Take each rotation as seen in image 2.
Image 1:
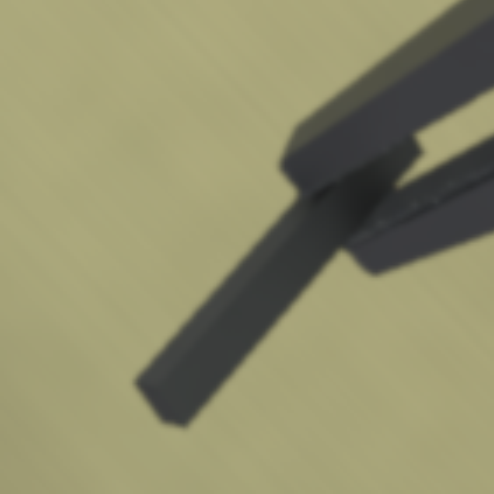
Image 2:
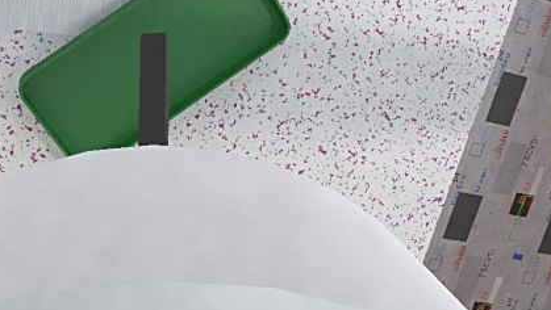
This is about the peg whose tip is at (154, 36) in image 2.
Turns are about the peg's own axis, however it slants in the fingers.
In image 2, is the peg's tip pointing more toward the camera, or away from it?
away
